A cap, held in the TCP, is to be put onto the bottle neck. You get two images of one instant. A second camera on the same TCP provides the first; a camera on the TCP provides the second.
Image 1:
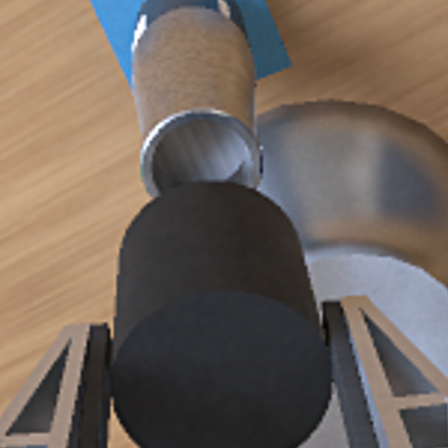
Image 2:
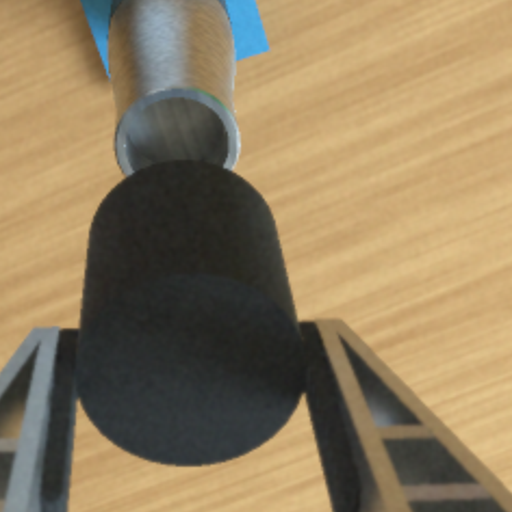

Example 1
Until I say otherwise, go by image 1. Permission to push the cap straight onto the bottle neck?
Yes. It's lined up and straight, so push it straight on.

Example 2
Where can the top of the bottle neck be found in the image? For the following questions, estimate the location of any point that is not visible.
(201, 167)

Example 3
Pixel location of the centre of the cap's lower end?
(210, 263)

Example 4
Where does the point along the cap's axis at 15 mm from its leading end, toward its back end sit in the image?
(217, 334)

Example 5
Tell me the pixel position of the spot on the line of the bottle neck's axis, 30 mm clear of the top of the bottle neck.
(210, 272)

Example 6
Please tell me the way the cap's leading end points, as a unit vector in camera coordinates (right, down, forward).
[-0.04, -0.42, 0.91]

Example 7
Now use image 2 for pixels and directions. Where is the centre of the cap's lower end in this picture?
(183, 245)

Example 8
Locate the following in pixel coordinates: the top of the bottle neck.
(177, 146)

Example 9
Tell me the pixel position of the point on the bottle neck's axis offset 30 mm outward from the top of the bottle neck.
(184, 253)

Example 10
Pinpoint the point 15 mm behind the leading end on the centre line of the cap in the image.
(187, 318)

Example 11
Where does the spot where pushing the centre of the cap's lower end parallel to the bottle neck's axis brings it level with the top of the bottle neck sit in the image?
(176, 146)

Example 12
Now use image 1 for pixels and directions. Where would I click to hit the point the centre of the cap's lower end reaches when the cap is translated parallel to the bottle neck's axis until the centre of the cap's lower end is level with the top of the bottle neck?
(202, 167)
